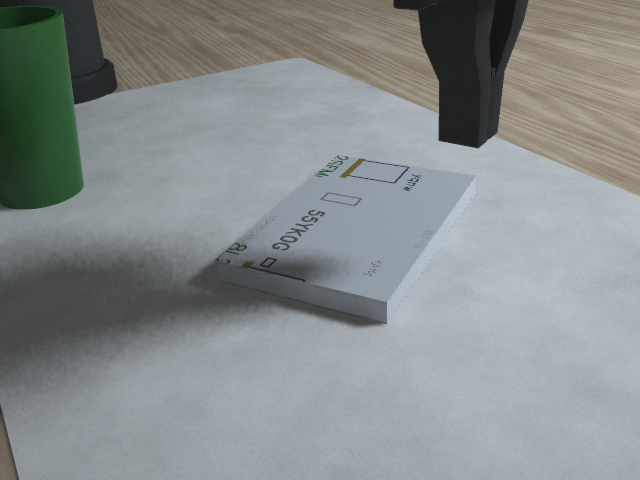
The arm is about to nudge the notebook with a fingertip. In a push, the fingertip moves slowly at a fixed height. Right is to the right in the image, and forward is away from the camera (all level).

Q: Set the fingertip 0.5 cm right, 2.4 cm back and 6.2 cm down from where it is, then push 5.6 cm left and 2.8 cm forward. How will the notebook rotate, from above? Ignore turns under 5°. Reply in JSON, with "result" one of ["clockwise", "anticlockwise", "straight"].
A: {"result": "clockwise"}
